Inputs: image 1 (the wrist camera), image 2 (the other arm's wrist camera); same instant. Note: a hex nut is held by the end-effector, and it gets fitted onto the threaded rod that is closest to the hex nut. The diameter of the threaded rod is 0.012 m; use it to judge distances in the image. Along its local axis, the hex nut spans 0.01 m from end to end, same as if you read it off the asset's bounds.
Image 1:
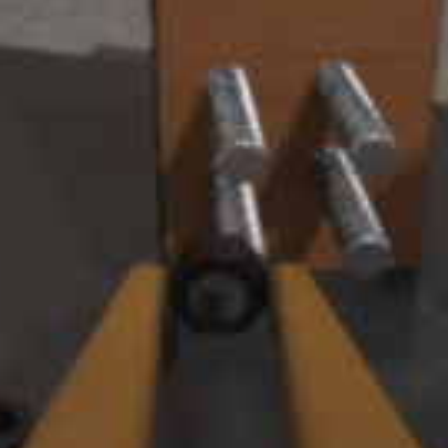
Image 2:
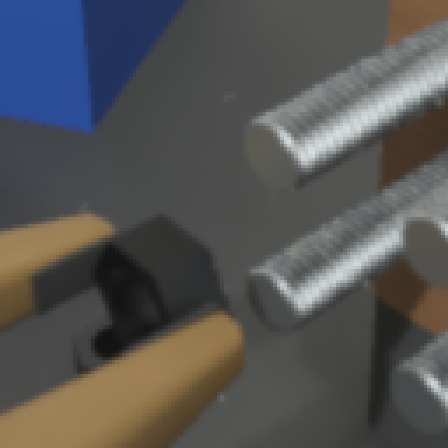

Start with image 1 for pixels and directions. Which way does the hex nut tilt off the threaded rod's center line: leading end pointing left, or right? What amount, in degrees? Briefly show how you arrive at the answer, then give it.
Leading end at [218, 269]
10 mm back along its center line: [218, 298]
If it were straight, that would be at [221, 297]
The difference has a component of 2.8 px left
At about 4.66 px/mm, that's 2.8 / 4.66 = 0.6 mm
Its back end leans asin(0.6 / 10) = 3° that way, so its leading end points right
=> 3 degrees right
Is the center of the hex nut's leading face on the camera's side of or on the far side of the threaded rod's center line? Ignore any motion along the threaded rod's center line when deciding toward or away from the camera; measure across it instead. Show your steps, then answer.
Image 1: leading end at [218, 269], threaded rod at [242, 265]
Image 2: leading end at [188, 279], threaded rod at [269, 302]
Let g be the gap along the axis, d the offset away from image 1's camera, and s the offset to the right in image 1
s ≈ -5.7 mm
In image 1 it looks 0.1 mm out along the axis: 0.6 g + 0.8 d + 0.02 s = 0.1
In image 2 it looks 8.5 mm out along the axis: 0.85 g + 0.37 d - 0.38 s = 8.5
Solving: g = 10.9 mm, d = -7.9 mm
=> camera's side
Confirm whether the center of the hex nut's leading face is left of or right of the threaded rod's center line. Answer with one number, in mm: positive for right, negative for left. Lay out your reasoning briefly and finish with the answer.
Leading end at [218, 269], threaded rod at [242, 265]
Gap along the axis ≈ 10.9 mm
Pushed straight on, it lands at [215, 240]
Its miss has a component of 23.5 px left
Scale that way ≈ 4.15 px/mm
Offset = 23.5 / 4.15 = 5.7 mm
=> -5.7
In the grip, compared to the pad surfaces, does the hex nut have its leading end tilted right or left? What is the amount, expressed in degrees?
0 degrees
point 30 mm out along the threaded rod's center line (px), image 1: [255, 354]
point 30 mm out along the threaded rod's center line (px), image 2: [122, 396]
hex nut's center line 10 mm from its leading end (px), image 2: [136, 307]
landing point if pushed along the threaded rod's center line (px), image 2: [240, 248]
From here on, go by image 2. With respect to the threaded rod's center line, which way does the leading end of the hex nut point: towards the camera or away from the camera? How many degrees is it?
2 degrees towards
